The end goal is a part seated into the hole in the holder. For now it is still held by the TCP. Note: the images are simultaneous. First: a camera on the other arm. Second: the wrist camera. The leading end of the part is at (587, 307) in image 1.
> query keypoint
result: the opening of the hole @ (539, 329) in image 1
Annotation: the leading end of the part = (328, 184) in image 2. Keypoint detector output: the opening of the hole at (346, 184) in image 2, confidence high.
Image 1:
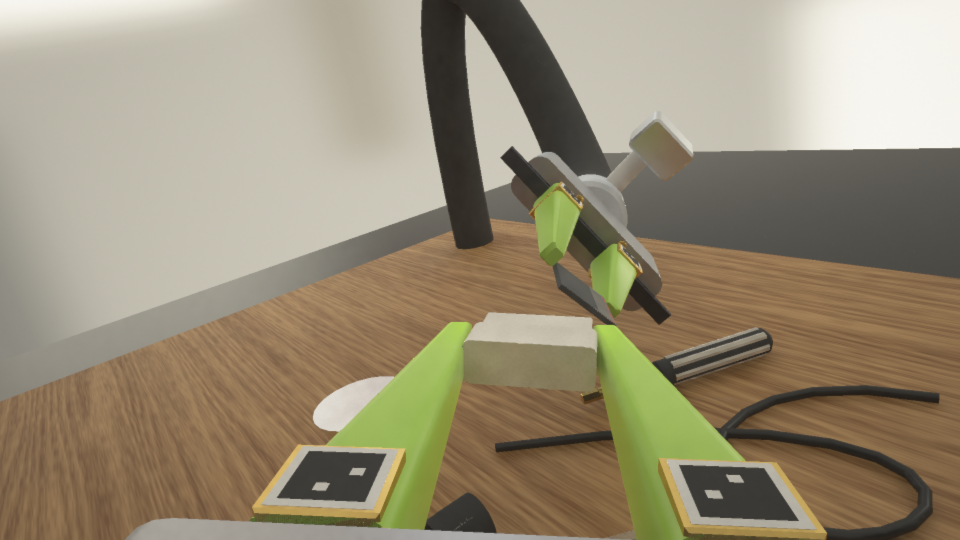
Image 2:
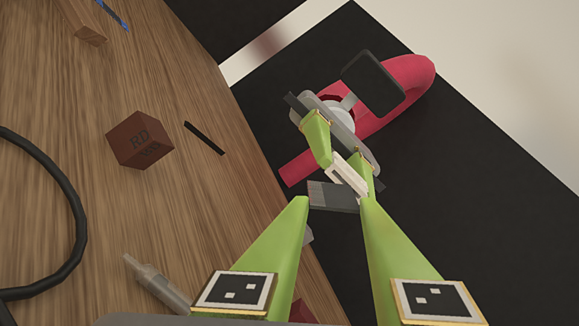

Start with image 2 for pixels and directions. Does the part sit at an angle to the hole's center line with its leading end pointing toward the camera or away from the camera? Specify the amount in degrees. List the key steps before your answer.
If it were straight, the part would be seen about 17° from end-on
It's seen about 22° from end-on
Its rear end leans 22 - 17 = 5° away from the camera, so its leading end points toward the camera
Final answer: 5 degrees toward
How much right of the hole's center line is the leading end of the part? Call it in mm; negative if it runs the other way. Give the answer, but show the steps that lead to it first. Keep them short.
Leading end at (328, 184), hole at (346, 184)
Gap along the axis ≈ 29.7 mm
Pushed straight in, it lands at (329, 170)
Its miss has a component of 16.5 px left
Scale that way ≈ 1.61 px/mm
Offset = 16.5 / 1.61 = 10.2 mm
Final answer: -10.2
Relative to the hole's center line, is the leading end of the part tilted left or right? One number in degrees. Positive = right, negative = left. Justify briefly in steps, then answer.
Leading end at (328, 184)
30 mm back along its center line: (334, 207)
If it were straight, that would be at (327, 202)
The difference has a component of 7.1 px right
At about 2.15 px/mm, that's 7.1 / 2.15 = 3.3 mm
Its rear end leans asin(3.3 / 30) = 6° that way, so its leading end points left
Final answer: -6
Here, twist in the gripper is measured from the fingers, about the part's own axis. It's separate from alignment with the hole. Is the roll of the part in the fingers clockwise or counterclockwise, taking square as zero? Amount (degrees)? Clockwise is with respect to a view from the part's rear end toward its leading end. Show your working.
Across its leading end, its midline runs from (306, 181) to (350, 186)
Square in the fingers, that would run from (306, 184) to (350, 183)
So it's rolled about 8° clockwise
Final answer: 8 degrees clockwise
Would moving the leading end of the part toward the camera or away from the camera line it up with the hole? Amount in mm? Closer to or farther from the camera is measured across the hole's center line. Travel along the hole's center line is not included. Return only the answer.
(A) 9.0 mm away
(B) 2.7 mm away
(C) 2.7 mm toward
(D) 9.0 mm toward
A
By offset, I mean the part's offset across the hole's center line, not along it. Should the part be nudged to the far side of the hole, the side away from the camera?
Yes
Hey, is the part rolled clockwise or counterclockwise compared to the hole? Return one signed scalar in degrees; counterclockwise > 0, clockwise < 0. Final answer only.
37
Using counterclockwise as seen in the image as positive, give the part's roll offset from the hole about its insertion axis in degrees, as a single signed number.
37
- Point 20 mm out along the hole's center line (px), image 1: (545, 309)
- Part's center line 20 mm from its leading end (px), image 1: (581, 290)
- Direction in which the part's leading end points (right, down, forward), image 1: [-0.05, 0.26, -0.96]
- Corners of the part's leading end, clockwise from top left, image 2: (307, 180), (350, 185), (350, 188), (306, 183)
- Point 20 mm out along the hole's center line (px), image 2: (347, 194)
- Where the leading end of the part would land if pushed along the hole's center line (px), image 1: (585, 336)
